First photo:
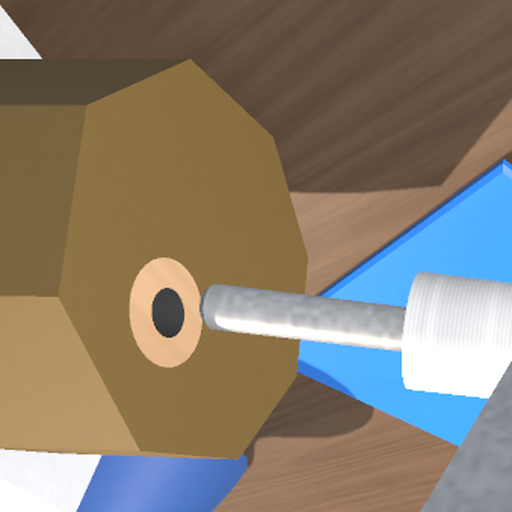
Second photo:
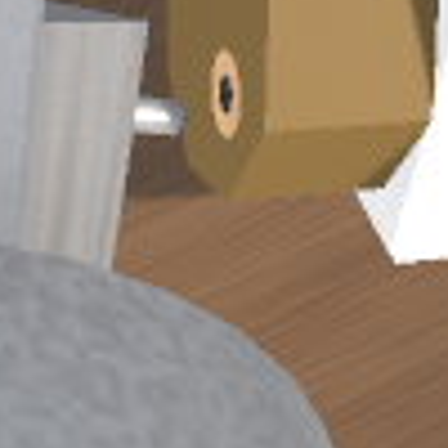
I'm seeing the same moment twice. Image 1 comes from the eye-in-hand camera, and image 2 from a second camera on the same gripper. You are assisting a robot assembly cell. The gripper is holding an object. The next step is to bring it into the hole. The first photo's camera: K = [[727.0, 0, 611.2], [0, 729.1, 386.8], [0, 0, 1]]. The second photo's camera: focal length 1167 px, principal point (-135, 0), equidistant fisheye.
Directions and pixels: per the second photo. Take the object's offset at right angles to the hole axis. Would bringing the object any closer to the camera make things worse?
No
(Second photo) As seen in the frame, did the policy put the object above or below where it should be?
Below
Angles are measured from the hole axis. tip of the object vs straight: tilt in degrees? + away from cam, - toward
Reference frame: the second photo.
+6°
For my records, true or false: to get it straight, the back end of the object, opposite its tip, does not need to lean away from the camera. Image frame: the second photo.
False
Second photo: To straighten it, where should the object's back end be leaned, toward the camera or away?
It should be leaned away from the camera.
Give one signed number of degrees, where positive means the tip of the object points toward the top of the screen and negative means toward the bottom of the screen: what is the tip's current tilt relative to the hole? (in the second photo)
-8
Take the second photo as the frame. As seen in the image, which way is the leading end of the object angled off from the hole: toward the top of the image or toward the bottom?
bottom
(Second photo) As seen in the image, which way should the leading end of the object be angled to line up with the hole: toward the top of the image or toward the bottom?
top
